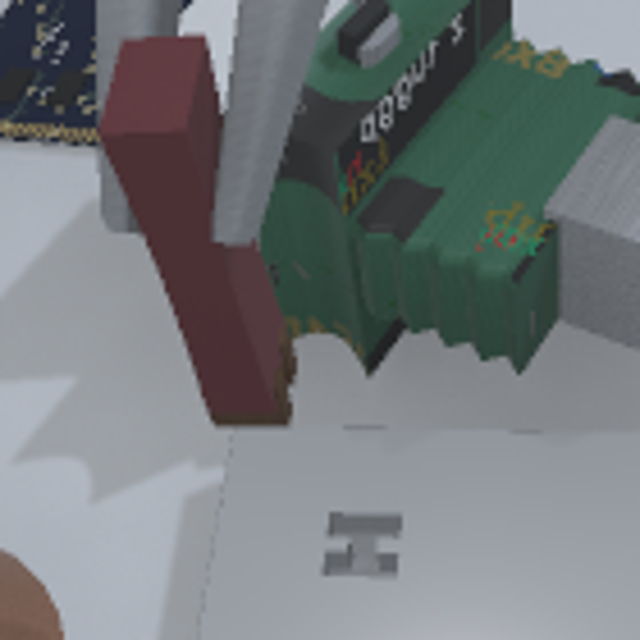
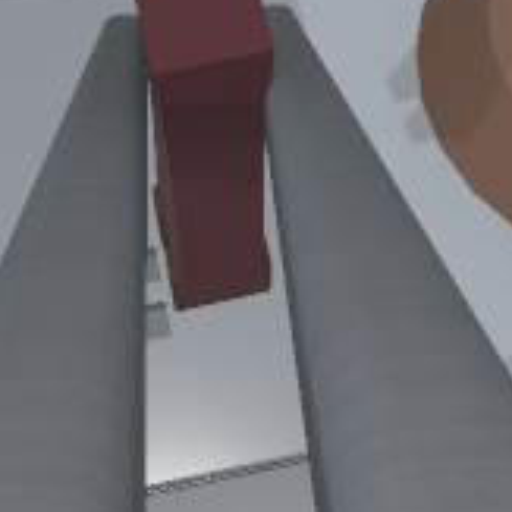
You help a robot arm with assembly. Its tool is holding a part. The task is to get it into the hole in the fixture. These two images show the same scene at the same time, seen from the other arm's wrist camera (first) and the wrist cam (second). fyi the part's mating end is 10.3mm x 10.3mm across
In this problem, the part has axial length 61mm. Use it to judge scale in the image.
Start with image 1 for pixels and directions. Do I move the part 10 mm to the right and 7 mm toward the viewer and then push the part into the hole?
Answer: No. Swing the part's top 7° away from the viewer, pivoting on its bottom. Then make that move, and slide it straight in.
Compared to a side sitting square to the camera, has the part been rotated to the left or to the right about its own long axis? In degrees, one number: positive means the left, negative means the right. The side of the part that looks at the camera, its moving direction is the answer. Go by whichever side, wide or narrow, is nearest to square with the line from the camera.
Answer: +23
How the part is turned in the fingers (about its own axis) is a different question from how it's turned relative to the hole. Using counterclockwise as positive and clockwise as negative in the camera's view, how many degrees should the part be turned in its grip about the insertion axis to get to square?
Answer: -9°
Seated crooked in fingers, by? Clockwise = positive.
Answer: -9°
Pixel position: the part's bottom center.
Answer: (257, 396)
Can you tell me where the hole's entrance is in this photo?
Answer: (362, 544)
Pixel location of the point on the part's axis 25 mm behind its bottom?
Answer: (220, 288)
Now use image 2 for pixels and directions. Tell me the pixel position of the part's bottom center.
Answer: (212, 255)
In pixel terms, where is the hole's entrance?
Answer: (119, 299)
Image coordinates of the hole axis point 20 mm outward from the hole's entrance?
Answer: (111, 266)
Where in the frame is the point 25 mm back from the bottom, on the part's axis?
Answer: (206, 166)
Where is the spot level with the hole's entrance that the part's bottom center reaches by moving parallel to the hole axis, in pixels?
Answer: (210, 308)
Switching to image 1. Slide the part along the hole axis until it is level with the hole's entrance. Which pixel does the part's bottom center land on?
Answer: (292, 524)
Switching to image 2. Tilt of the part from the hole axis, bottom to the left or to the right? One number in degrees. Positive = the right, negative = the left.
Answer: +2
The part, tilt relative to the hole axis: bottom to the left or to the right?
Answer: right
